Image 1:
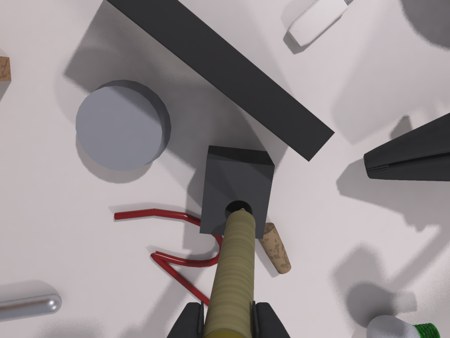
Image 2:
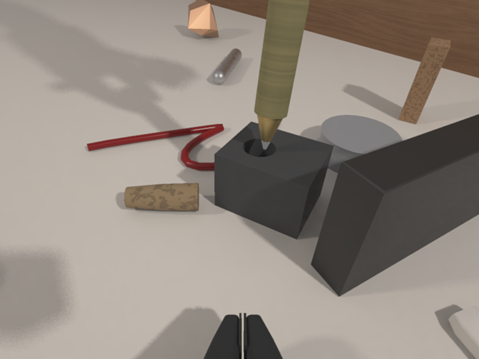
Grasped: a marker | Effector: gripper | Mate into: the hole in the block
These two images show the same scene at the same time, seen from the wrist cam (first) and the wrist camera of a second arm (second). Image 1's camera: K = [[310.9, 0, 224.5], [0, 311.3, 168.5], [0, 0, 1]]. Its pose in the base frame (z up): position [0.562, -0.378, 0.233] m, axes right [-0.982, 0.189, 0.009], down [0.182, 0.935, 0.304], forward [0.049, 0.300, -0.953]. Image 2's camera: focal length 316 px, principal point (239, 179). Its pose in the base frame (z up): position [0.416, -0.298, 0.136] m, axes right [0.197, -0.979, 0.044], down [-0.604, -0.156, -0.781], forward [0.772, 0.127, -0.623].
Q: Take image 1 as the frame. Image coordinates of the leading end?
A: (242, 209)
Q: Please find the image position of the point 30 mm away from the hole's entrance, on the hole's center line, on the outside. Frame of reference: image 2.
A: (264, 98)
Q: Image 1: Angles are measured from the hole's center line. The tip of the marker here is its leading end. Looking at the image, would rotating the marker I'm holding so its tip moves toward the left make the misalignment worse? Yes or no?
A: No
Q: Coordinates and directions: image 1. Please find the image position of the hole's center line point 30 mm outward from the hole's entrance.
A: (241, 235)
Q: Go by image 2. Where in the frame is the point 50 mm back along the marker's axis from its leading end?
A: (280, 55)
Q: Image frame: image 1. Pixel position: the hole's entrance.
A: (238, 213)
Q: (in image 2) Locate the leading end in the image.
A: (264, 148)
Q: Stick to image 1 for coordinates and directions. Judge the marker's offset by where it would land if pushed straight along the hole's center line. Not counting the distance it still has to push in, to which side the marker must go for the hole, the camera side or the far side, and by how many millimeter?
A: To the far side, 3 mm.
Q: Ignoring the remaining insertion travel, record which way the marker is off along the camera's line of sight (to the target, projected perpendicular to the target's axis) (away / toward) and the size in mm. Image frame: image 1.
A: Toward, 3 mm
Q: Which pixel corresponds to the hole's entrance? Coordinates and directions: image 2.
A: (259, 147)
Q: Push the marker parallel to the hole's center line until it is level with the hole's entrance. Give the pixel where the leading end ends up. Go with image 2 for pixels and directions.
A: (264, 151)
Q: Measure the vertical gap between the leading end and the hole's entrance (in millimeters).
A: 2 mm
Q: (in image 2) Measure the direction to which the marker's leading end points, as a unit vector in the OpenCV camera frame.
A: [-0.10, 0.83, 0.54]
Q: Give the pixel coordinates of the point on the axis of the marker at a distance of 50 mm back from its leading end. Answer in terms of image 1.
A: (238, 248)
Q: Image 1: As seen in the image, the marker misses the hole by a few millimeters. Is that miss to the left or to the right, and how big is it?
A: To the right, 3 mm
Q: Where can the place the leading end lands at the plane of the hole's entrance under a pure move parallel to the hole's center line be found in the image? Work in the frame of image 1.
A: (242, 208)
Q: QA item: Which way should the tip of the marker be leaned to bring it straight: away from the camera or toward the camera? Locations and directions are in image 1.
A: The tip should be leaned 2° toward the camera.
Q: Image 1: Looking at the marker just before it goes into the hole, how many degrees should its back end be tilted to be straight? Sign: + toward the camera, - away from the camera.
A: -2°
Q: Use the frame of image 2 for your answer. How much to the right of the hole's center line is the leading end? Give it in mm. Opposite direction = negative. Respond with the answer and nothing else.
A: +3
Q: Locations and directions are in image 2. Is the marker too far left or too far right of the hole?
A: right
